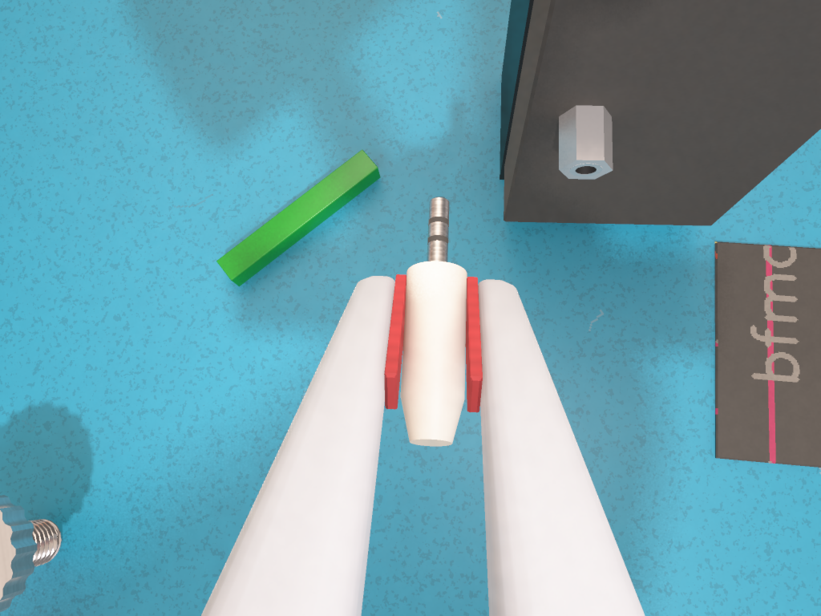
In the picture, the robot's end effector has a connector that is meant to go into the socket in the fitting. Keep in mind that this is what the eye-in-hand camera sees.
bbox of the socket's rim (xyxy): [575, 165, 596, 174]
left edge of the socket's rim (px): (575, 170)
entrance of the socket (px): (585, 170)
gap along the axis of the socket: 7.8 mm
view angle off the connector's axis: 60°

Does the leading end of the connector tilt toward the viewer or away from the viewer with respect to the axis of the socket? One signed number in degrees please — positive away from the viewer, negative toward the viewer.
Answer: 8

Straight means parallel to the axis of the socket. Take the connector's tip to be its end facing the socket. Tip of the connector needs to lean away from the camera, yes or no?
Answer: No
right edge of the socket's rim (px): (596, 169)

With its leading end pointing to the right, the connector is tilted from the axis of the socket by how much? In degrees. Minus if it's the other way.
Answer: -1
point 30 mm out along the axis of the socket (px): (587, 334)

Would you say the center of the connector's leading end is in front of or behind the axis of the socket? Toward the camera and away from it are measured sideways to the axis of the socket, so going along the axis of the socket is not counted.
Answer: in front

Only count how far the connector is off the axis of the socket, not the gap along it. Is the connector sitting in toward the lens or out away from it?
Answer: in
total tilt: 8°
